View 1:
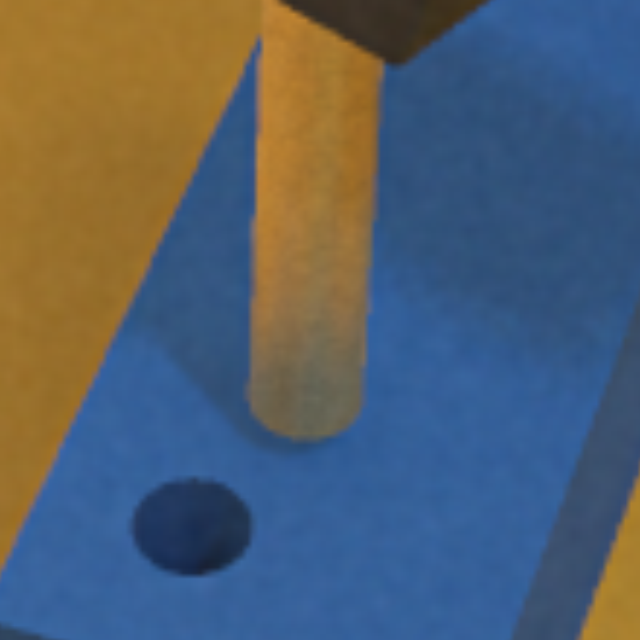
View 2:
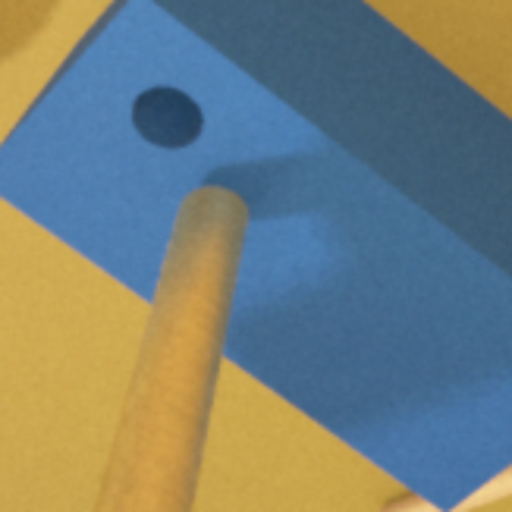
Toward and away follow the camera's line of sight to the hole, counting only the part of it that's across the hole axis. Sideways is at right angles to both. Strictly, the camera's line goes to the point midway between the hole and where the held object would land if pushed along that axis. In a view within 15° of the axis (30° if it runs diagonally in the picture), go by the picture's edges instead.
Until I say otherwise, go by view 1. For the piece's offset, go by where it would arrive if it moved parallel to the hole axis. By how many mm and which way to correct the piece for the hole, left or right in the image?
7 mm left
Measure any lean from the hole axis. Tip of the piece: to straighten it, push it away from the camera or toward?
Away
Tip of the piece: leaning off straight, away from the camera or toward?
Toward
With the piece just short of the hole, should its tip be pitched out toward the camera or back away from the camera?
Back away from the camera
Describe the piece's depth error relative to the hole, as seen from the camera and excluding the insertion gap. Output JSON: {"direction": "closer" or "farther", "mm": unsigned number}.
{"direction": "farther", "mm": 8}
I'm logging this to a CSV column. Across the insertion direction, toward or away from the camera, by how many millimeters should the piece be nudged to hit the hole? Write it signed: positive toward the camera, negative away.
8
